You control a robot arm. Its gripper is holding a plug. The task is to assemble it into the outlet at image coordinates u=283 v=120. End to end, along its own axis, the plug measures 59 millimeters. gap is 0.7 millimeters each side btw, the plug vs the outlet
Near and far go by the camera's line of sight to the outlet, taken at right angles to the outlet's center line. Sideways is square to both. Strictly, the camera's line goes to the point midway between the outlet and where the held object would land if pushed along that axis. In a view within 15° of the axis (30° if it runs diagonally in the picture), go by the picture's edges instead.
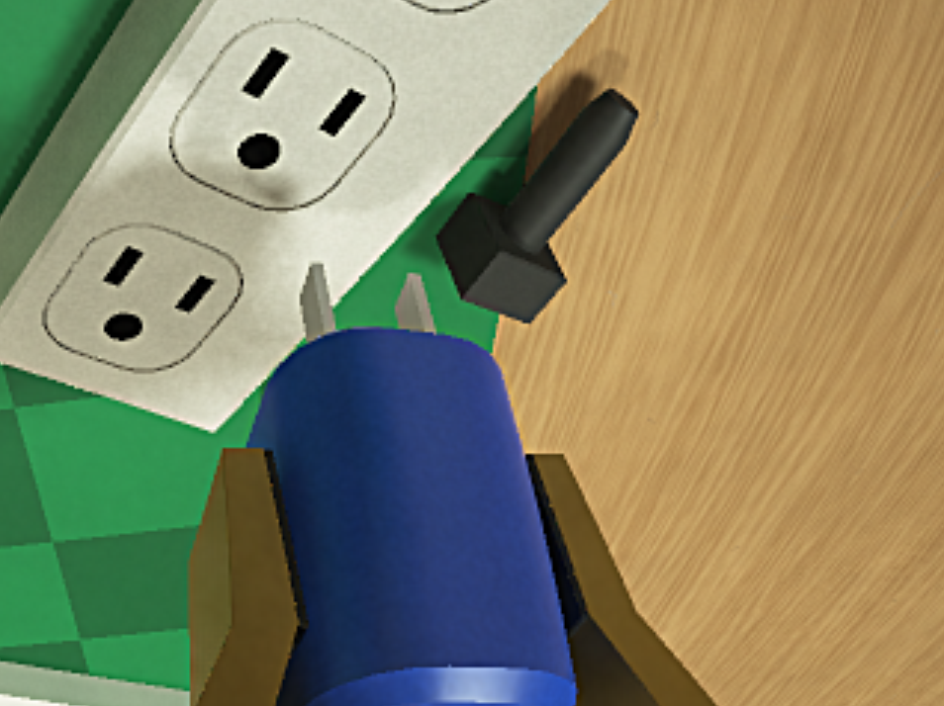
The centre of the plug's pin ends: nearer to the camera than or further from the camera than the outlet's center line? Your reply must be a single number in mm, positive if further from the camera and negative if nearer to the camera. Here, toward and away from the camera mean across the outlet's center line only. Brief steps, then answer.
Tip at (348, 312), outlet at (283, 120)
Gap along the axis ≈ 23.8 mm
Pushed straight in, it lands at (310, 196)
Its miss has a component of 79.8 px further from the camera
Scale that way ≈ 5.69 px/mm
Offset = 79.8 / 5.69 = 14.0 mm
=> +14.0

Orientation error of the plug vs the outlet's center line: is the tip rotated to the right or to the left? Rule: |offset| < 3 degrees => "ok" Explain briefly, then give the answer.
Tip at (348, 312)
50 mm back along its center line: (409, 677)
If it were straight, that would be at (441, 668)
The difference has a component of 33.5 px to the left
At about 9.73 px/mm, that's 33.5 / 9.73 = 3.4 mm
Its back end leans asin(3.4 / 50) = 4° that way, so its tip points to the right
=> Right

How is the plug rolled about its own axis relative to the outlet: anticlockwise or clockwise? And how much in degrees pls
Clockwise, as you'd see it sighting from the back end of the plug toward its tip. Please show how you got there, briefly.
Across its tip, its midline runs from (295, 307) to (400, 317)
Matched to the outlet, that would run from (304, 291) to (389, 332)
So it's rolled about 23° anticlockwise
=> 23 degrees anticlockwise

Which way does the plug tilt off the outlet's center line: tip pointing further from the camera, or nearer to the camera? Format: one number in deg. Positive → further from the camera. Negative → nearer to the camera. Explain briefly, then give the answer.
Tip at (348, 312)
50 mm back along its center line: (409, 677)
If it were straight, that would be at (441, 668)
The difference has a component of 2.4 px further from the camera
At about 4.06 px/mm, that's 2.4 / 4.06 = 0.6 mm
Its back end leans asin(0.6 / 50) = 1° that way, so its tip points nearer to the camera
=> -1
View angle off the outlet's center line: 36 degrees
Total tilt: 4 degrees
